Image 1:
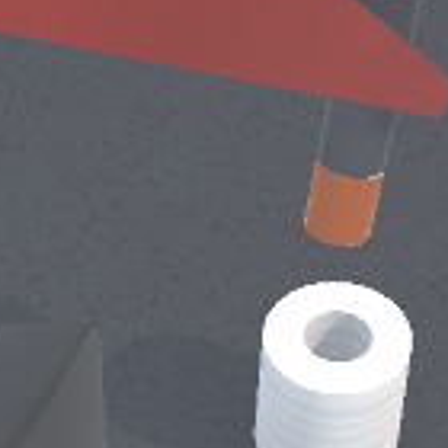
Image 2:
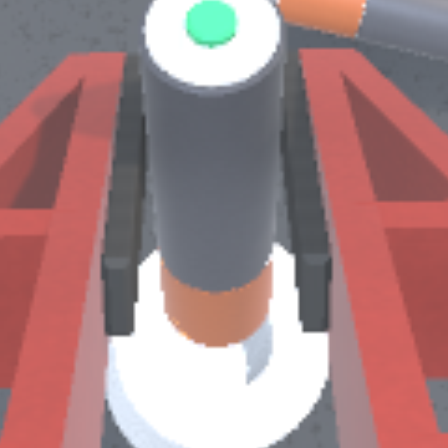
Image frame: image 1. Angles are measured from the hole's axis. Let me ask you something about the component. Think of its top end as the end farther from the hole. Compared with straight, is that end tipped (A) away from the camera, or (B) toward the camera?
A
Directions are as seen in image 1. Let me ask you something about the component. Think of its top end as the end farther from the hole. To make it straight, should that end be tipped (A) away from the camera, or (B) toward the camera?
B
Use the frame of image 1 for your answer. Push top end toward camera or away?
toward
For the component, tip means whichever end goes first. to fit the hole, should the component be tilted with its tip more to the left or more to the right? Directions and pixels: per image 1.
right
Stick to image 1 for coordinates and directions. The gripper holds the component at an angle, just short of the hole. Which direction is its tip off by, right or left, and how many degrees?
Left, 5 degrees
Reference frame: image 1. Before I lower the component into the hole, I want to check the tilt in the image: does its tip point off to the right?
No
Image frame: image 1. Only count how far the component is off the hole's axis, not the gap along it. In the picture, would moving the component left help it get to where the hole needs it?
No
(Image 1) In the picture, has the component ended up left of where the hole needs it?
Yes
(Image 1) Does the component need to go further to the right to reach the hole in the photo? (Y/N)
Y
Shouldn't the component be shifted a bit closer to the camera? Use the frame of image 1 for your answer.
Yes
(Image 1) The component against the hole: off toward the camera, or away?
away
